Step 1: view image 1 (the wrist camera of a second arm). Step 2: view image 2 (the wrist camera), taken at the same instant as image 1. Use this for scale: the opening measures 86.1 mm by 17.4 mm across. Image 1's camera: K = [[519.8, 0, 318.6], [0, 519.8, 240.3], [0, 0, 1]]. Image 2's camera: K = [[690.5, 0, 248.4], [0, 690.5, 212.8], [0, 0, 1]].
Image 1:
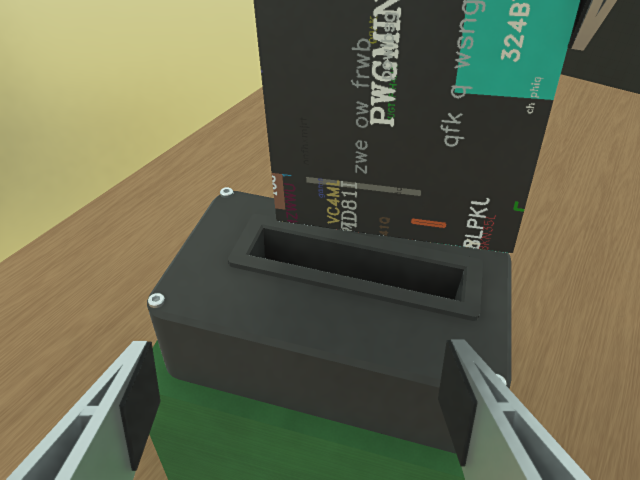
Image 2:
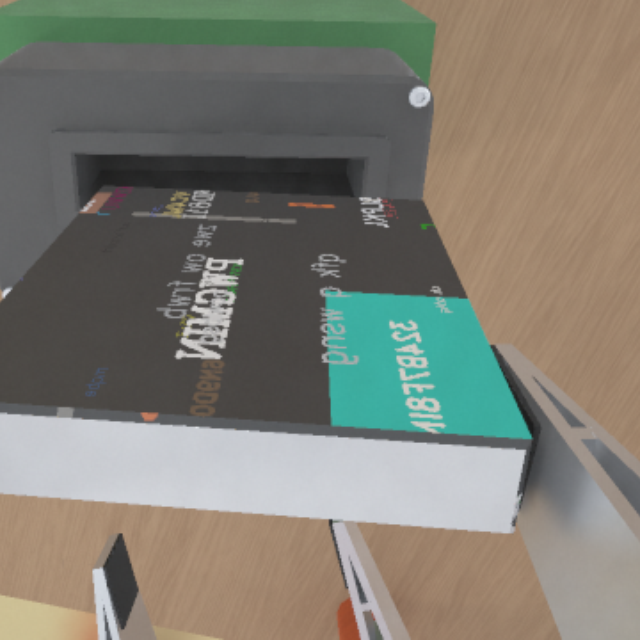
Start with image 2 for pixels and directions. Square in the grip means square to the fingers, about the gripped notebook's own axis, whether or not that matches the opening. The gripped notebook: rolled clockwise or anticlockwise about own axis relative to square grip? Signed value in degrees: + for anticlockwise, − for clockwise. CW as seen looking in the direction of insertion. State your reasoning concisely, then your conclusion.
Across its leading end, its midline runs from (107, 212) to (417, 227)
Square in the fingers, that would run from (107, 213) to (417, 226)
So it's rolled about 0°
Final answer: 0
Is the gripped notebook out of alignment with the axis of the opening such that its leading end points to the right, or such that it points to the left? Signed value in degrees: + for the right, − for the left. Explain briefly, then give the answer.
Leading end at (260, 220)
50 mm back along its center line: (243, 308)
If it were straight, that would be at (263, 322)
The difference has a component of 20.3 px to the left
At about 4.91 px/mm, that's 20.3 / 4.91 = 4.1 mm
Its back end leans asin(4.1 / 50) = 5° that way, so its leading end points to the right
Final answer: 5
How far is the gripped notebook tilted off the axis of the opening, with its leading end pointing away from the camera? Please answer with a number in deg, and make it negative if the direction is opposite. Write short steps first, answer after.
Leading end at (260, 220)
50 mm back along its center line: (243, 308)
If it were straight, that would be at (263, 322)
The difference has a component of 12.0 px nearer to the camera
At about 4.19 px/mm, that's 12.0 / 4.19 = 2.9 mm
Its back end leans asin(2.9 / 50) = 3° that way, so its leading end points further from the camera
Final answer: 3
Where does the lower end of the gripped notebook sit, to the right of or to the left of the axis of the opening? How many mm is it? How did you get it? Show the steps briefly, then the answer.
Leading end at (260, 220), opening at (219, 184)
Gap along the axis ≈ 23.2 mm
Pushed straight in, it lands at (259, 187)
Its miss has a component of 39.6 px to the right
Scale that way ≈ 3.33 px/mm
Offset = 39.6 / 3.33 = 11.9 mm
Final answer: Right, 11.9 mm
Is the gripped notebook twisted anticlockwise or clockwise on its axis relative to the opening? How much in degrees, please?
0°
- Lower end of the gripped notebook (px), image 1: (392, 224)
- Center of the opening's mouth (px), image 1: (356, 260)
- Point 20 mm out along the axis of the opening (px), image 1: (360, 223)
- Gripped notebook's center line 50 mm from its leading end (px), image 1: (401, 96)
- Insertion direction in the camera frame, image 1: [-0.03, 0.73, 0.69]
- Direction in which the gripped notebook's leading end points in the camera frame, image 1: [0.03, 0.78, 0.63]
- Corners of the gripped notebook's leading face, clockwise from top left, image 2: (106, 188), (420, 202), (414, 252), (109, 236)
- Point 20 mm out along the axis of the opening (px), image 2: (216, 212)
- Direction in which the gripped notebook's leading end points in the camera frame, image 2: [0.08, -0.35, 0.93]
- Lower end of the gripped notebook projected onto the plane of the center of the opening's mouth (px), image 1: (384, 267)
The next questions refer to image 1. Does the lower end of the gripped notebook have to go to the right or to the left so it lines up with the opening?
Left
